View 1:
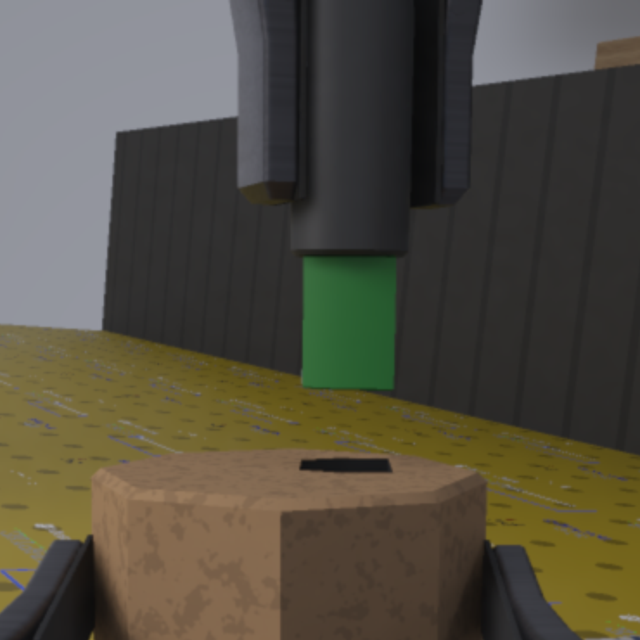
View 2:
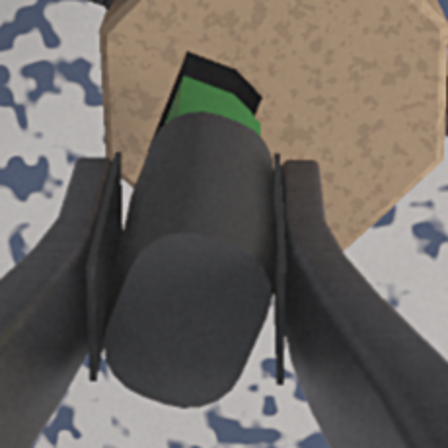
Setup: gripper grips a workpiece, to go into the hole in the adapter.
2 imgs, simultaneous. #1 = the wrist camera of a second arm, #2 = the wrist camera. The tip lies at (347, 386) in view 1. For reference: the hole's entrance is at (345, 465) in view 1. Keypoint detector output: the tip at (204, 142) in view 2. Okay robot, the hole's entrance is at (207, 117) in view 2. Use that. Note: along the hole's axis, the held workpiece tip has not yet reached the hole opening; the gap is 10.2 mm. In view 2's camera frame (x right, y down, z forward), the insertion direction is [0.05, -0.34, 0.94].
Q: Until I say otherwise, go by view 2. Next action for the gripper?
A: It's lined up and straight, so guide it straight in.
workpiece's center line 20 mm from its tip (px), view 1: (349, 228)
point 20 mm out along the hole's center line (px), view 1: (347, 309)
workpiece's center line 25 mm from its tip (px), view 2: (197, 217)
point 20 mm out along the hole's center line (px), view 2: (202, 170)
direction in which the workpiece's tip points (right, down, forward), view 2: [0.05, -0.34, 0.94]
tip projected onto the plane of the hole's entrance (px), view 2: (207, 116)
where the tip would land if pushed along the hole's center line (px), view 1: (346, 465)
